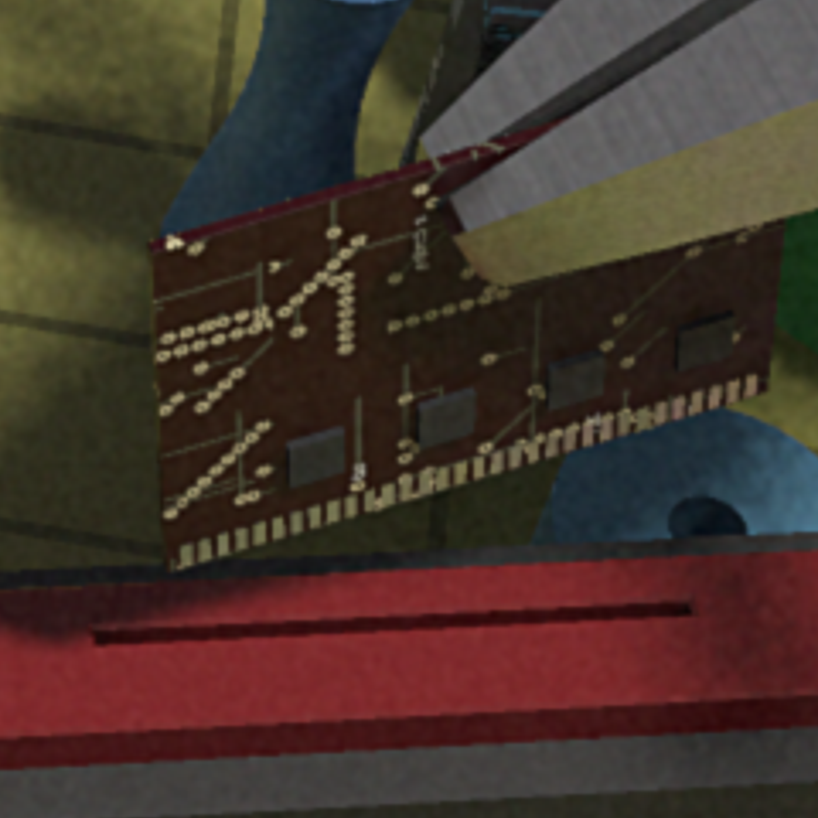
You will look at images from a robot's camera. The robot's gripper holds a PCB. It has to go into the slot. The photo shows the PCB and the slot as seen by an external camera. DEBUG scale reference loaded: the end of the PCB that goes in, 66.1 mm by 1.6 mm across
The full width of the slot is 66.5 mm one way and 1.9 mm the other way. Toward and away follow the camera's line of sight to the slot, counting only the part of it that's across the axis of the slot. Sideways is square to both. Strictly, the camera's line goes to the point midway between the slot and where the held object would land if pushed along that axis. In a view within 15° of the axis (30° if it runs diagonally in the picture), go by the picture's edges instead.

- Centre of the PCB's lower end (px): (465, 477)
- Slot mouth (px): (396, 620)
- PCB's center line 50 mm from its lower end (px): (474, 173)
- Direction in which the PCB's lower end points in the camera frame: [0.13, 0.57, 0.81]
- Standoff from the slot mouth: 25.4 mm
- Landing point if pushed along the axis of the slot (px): (414, 614)
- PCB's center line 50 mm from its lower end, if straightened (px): (579, 175)

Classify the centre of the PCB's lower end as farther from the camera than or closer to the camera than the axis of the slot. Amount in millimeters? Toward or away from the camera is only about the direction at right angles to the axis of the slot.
Farther, 1.5 mm

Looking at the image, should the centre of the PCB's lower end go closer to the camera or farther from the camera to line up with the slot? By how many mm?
Closer, 1.5 mm

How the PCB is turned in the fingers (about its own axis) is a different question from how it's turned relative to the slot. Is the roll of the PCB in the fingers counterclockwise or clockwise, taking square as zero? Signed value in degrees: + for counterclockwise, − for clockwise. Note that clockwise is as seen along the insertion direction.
0

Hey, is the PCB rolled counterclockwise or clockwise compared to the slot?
Counterclockwise

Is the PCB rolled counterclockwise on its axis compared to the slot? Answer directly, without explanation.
Yes

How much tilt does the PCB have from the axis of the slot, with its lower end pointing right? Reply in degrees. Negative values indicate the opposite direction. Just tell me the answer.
+11

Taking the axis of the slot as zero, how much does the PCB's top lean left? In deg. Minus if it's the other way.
+11
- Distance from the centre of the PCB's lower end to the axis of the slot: 2.2 mm
